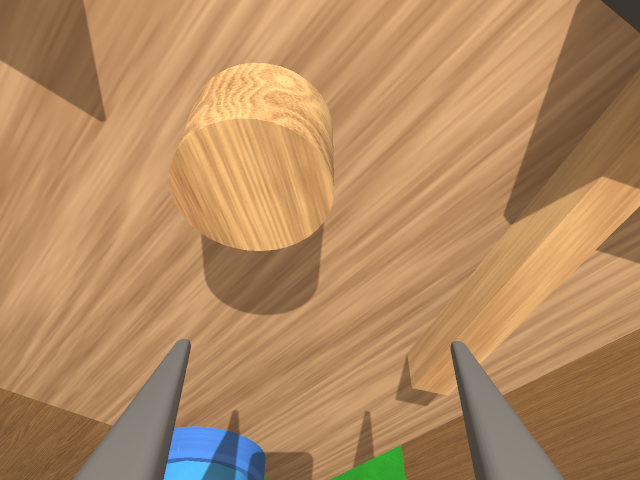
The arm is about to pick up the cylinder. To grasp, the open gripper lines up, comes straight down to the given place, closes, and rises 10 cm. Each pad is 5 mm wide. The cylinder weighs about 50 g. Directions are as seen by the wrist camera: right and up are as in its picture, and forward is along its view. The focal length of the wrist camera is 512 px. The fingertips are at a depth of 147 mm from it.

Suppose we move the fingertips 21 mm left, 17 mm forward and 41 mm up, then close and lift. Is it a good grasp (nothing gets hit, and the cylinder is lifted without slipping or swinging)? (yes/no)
no

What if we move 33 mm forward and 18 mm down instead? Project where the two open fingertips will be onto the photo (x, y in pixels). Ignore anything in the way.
[214, 373] and [427, 375]

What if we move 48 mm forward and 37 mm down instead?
[222, 413] and [418, 415]
